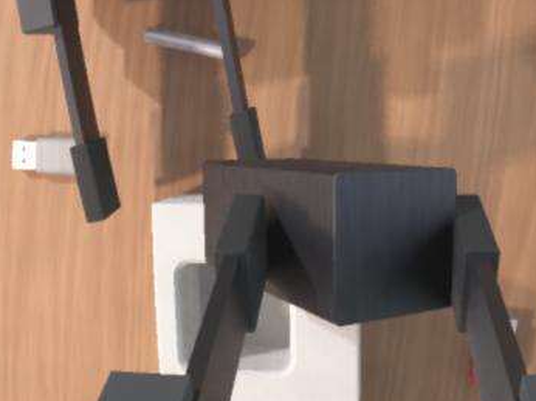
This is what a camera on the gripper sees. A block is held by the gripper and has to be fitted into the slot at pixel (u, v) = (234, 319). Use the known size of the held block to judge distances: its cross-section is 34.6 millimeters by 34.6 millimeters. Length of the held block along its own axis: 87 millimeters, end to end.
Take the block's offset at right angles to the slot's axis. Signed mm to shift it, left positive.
9 mm
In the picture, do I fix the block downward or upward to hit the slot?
Fix it downward in the picture.
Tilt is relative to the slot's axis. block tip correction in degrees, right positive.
32
